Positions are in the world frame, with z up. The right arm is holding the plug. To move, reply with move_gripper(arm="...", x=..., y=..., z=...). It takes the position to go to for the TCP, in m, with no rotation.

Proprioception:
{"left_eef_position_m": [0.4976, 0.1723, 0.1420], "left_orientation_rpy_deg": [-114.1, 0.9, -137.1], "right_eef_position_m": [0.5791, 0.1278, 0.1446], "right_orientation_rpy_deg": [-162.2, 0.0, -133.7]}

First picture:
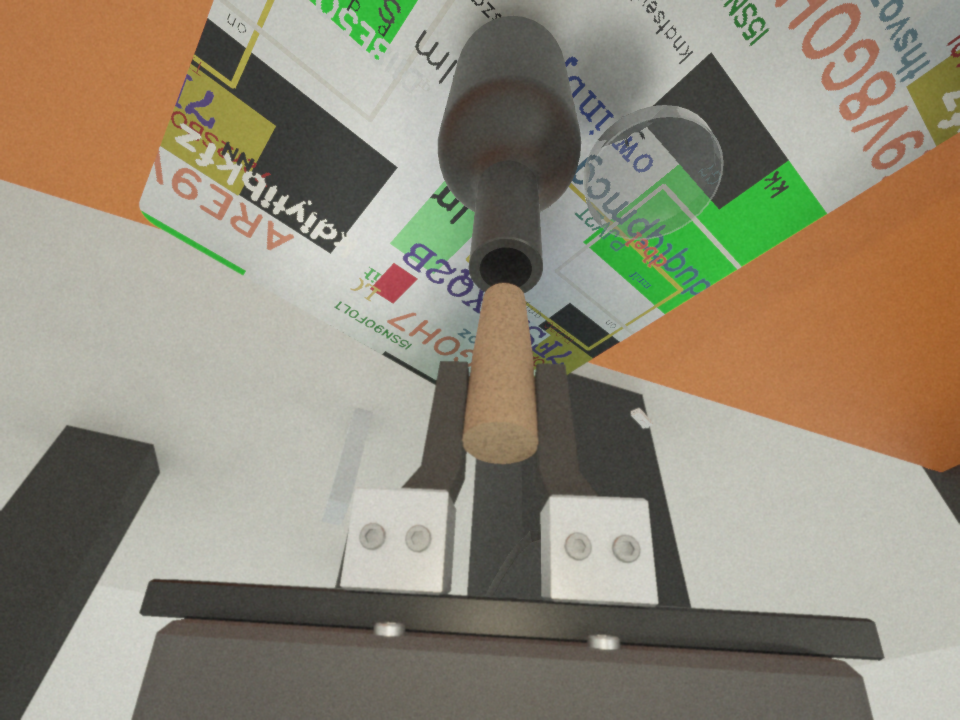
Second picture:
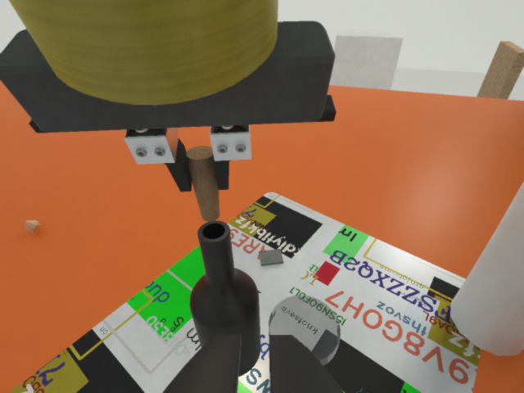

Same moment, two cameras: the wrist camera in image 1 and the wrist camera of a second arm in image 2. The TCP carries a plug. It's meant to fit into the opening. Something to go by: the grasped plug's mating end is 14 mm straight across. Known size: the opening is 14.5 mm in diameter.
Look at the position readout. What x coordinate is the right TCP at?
0.5791

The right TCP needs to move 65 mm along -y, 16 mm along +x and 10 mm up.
move_gripper(arm="right", x=0.5951, y=0.0628, z=0.1546)
